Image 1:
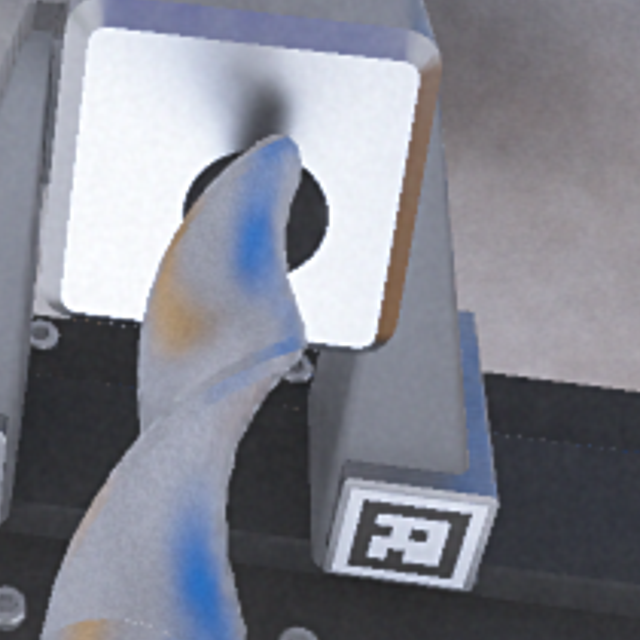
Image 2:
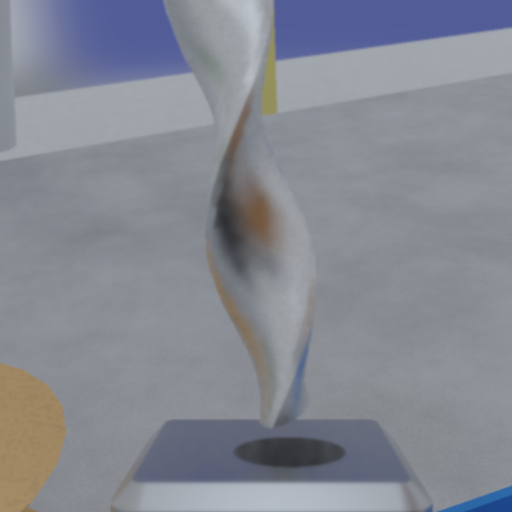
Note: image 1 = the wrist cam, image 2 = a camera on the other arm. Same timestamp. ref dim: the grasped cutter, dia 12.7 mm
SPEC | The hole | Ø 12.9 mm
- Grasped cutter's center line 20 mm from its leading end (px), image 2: (259, 245)
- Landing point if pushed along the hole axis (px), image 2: (285, 441)
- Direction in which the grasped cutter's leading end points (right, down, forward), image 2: [0.16, 0.98, 0.09]
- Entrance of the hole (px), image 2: (289, 451)

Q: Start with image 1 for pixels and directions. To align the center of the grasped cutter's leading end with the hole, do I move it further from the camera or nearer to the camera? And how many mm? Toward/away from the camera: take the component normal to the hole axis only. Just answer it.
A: 4.5 mm further

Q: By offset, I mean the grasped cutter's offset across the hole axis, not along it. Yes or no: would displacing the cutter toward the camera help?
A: No

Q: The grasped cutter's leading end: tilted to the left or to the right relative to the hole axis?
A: Right

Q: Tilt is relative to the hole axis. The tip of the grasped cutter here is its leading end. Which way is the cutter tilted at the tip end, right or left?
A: Right
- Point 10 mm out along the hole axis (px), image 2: (289, 364)
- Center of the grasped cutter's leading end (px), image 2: (285, 408)
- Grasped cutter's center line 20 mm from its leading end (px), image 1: (222, 336)
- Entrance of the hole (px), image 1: (255, 215)
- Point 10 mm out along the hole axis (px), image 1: (259, 275)

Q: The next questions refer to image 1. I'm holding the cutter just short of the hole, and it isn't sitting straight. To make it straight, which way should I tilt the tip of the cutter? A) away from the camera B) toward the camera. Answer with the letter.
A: A

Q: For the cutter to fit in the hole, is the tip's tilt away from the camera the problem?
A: No
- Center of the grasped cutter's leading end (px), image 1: (259, 191)
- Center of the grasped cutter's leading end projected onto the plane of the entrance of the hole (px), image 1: (257, 169)
